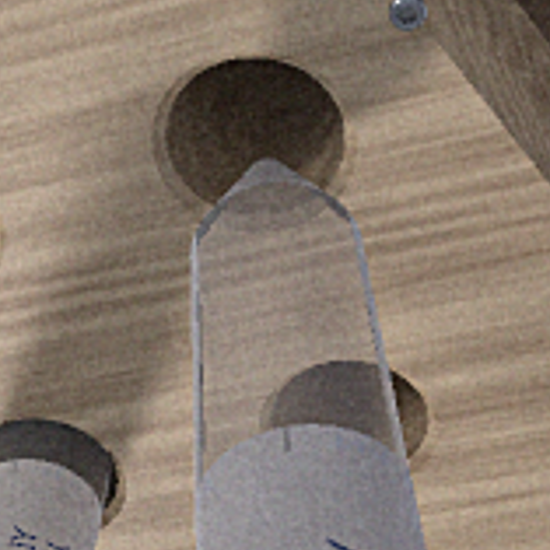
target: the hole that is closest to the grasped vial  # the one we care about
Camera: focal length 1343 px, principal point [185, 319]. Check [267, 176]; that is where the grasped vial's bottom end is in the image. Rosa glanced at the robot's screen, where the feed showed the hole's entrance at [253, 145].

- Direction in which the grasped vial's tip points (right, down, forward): [-0.01, -0.60, 0.80]
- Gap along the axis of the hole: 2.4 mm
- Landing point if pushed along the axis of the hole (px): [268, 166]
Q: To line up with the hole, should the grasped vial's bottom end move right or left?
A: Left
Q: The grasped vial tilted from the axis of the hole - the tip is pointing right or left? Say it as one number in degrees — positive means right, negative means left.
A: -6.6
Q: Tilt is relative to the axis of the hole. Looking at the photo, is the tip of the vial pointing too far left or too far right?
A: It's pointing too far left.
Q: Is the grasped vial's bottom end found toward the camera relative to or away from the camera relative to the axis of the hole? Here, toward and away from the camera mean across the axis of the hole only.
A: Away
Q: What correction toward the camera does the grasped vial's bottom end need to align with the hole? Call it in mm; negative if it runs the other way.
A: 2.9
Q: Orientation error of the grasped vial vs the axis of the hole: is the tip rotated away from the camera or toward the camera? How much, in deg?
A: Away, 0.6 degrees
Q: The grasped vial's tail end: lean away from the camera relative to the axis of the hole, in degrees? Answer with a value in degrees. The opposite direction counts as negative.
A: -0.6
